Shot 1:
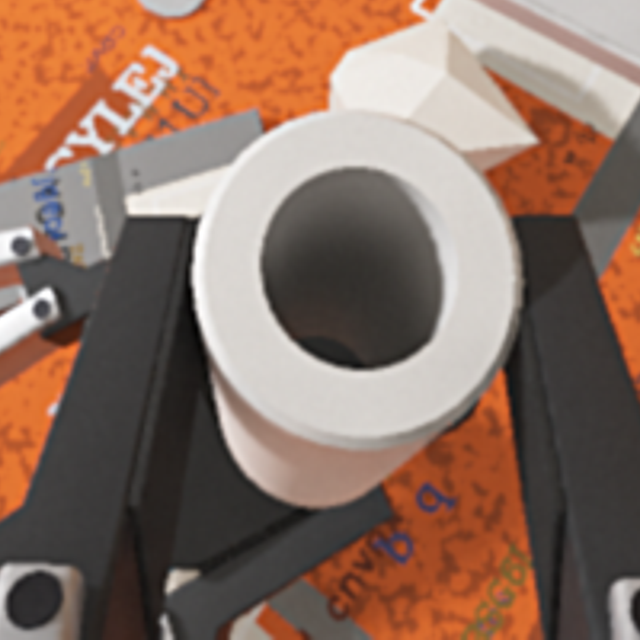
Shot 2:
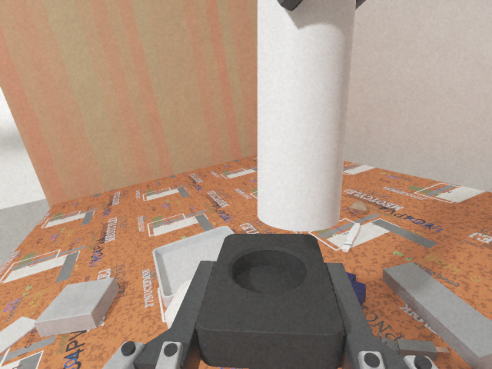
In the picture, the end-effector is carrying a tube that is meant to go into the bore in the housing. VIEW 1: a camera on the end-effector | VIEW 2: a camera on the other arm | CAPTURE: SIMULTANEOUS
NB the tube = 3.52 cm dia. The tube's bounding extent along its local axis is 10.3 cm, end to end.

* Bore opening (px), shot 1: (288, 353)
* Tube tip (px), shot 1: (315, 397)
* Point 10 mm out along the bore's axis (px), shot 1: (286, 344)
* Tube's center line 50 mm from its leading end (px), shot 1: (331, 349)
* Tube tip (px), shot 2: (297, 215)
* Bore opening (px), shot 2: (268, 266)
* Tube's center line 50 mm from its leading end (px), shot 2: (301, 96)
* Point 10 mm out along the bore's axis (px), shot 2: (268, 247)
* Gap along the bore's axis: 26.2 mm
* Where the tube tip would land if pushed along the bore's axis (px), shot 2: (296, 266)
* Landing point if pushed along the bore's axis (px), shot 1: (317, 415)

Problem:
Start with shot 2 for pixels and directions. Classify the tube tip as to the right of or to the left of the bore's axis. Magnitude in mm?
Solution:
Right, 13.2 mm

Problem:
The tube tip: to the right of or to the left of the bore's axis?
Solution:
Right

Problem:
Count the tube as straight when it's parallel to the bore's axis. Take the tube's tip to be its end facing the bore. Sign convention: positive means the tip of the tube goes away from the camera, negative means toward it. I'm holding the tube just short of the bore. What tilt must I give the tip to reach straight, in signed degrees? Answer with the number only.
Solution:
3

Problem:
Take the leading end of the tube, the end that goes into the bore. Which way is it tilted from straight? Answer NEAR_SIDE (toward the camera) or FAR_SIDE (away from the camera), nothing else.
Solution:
NEAR_SIDE
